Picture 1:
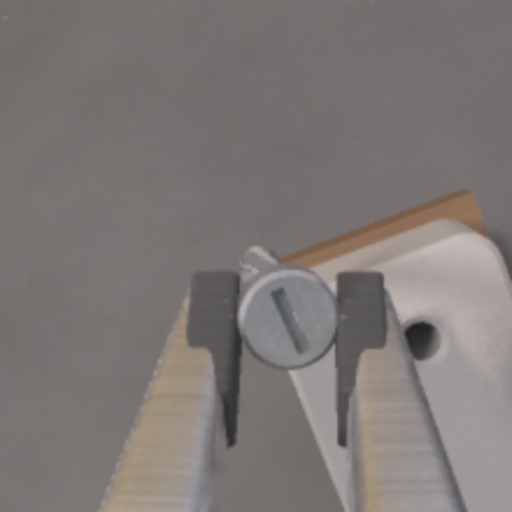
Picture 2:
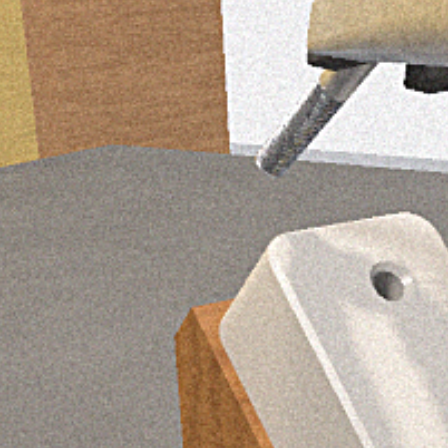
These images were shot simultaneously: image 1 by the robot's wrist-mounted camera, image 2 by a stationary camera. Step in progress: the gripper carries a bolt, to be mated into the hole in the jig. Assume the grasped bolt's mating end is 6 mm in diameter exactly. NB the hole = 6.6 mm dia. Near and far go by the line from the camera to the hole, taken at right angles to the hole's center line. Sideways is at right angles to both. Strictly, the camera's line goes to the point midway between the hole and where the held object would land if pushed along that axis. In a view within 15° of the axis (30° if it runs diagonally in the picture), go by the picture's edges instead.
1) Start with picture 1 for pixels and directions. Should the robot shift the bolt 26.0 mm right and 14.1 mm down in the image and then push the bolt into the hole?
Not yet. Swing the bolt's tail end 8 deg left, pivoting on its tip. Then make that move, and slide it straight in.
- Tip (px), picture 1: (258, 264)
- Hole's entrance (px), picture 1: (422, 342)
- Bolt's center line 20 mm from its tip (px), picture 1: (271, 287)
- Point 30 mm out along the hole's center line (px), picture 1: (447, 390)
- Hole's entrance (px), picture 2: (392, 282)
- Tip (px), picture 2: (269, 164)
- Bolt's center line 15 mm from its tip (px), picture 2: (314, 110)
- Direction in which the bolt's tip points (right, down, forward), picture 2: [-0.55, 0.38, 0.74]
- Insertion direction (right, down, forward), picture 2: [-0.44, 0.41, 0.80]
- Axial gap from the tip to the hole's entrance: 8.6 mm
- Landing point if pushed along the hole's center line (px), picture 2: (251, 195)
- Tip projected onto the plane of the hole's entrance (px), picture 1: (261, 257)
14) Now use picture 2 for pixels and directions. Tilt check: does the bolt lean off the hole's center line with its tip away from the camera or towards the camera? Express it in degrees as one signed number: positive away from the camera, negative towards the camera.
-4
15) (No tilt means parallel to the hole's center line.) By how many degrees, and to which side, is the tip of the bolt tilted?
7° to the left
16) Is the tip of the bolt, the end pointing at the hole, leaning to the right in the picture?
No
